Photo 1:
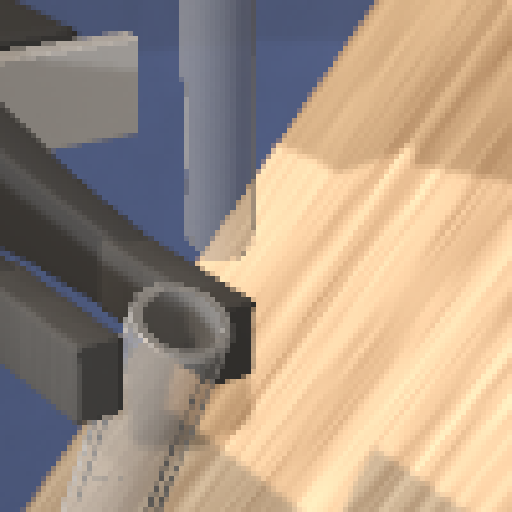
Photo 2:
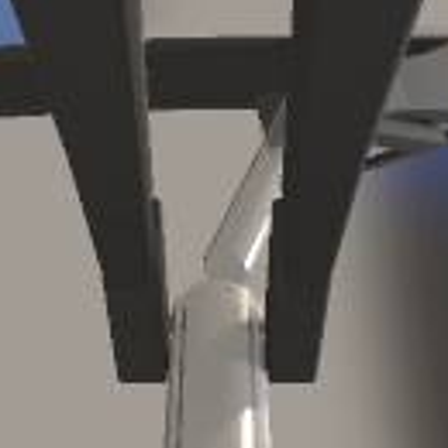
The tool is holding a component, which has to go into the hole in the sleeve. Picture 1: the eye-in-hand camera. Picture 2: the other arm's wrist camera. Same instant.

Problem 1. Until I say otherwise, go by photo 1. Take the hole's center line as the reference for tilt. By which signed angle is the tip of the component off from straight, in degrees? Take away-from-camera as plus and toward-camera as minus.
+7.6°
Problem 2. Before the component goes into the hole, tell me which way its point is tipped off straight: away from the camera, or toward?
Away
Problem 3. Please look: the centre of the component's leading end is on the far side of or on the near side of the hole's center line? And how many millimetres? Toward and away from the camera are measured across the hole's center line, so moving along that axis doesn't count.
2.7 mm to the near side
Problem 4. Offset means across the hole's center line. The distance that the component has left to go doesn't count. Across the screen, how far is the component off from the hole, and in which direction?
0.9 mm to the right
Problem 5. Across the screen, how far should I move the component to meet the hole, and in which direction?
0.9 mm to the left
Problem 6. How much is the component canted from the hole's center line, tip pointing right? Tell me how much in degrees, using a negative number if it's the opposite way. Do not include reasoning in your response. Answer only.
14.3
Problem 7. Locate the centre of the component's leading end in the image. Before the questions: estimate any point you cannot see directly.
(221, 239)
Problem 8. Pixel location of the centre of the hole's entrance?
(182, 320)
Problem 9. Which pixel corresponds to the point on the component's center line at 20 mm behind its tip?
(220, 123)
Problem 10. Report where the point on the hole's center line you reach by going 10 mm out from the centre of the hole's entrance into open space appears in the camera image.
(202, 269)
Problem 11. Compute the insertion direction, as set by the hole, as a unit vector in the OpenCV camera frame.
[-0.30, 0.76, 0.58]
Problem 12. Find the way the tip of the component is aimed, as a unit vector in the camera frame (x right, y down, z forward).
[-0.03, 0.74, 0.67]
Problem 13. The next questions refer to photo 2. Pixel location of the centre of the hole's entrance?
(217, 317)
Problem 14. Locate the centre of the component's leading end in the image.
(224, 271)
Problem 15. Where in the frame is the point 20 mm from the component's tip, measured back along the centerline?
(253, 209)
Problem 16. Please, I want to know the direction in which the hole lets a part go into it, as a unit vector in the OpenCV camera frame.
[0.00, 0.68, -0.74]
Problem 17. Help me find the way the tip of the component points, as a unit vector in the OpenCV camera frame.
[-0.26, 0.71, -0.65]
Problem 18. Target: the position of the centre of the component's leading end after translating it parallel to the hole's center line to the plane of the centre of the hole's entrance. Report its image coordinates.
(225, 330)
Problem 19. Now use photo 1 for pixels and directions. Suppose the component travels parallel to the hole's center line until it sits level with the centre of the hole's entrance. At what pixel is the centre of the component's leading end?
(183, 336)
